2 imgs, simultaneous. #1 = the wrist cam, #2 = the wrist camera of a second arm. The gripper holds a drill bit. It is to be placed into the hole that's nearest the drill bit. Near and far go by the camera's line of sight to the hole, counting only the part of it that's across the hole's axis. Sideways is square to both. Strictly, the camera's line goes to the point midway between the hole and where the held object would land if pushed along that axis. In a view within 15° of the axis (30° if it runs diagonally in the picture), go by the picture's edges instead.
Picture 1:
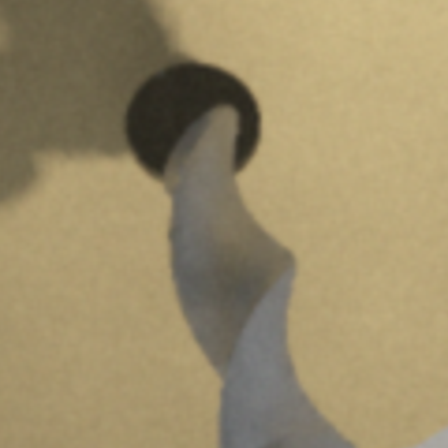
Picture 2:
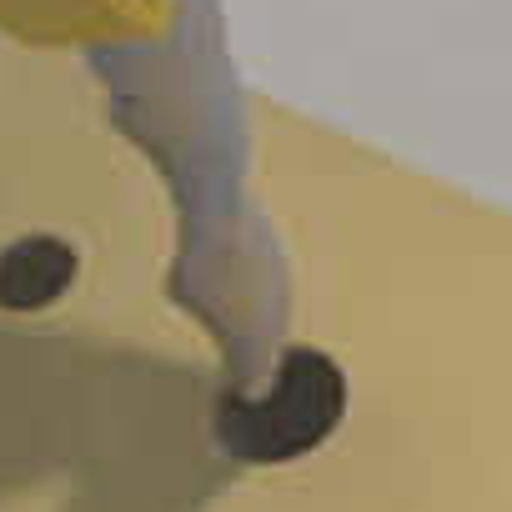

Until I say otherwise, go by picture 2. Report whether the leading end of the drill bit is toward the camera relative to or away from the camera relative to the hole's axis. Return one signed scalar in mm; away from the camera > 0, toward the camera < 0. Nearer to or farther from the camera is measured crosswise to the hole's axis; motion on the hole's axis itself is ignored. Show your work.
Picture 2: leading end at [247, 353], hole at [279, 403]
Picture 1: leading end at [200, 152], hole at [193, 127]
Let g be the gap along the axis, d the offset away from picture 2's camera, and s the offset to the right in picture 2
s ≈ 0.0 mm
In picture 2 it looks 5.0 mm out along the axis: 0.54 g + 0.84 d = 5.0
In picture 1 it looks 2.1 mm out along the axis: 0.42 g - 0.85 d + 0.32 s = 2.1
Solving: g = 7.4 mm, d = 1.2 mm
Answer: 1.2

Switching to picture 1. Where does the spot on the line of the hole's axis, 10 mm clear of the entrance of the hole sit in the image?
[198, 180]

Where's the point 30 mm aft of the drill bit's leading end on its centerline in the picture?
[263, 370]

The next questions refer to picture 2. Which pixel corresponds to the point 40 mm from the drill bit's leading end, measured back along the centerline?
[164, 72]

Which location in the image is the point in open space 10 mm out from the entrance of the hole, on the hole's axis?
[245, 348]

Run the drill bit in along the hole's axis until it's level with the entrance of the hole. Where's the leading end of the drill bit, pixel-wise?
[272, 393]

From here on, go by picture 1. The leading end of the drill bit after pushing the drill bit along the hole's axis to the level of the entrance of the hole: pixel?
[196, 114]

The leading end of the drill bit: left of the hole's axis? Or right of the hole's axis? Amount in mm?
Right, 0.4 mm
